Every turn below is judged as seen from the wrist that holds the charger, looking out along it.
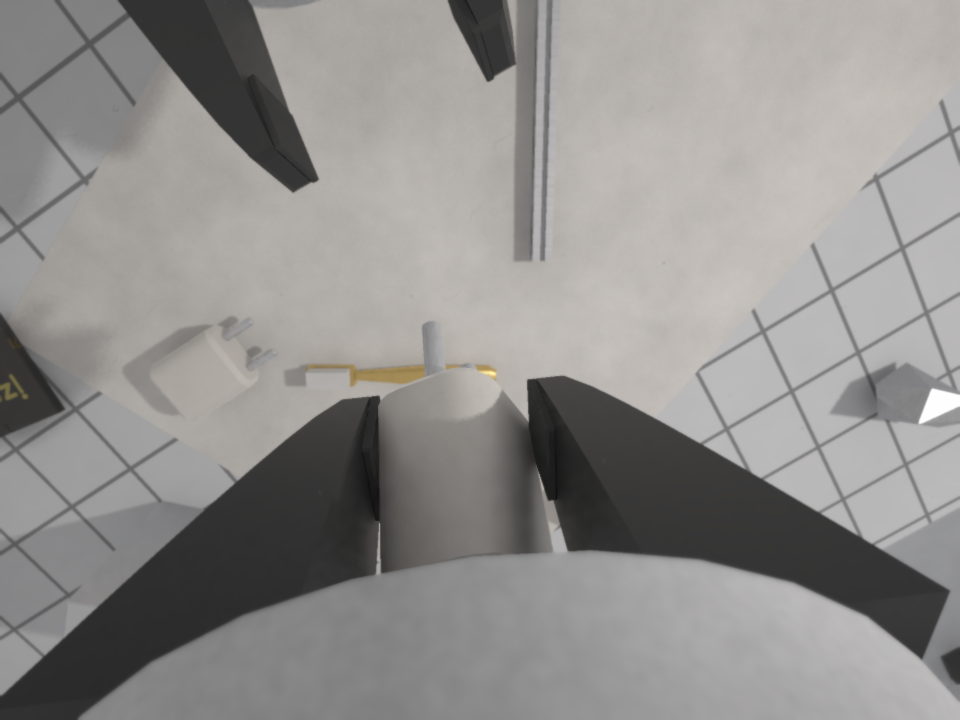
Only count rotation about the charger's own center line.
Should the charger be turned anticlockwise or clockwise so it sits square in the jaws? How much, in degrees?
23° clockwise
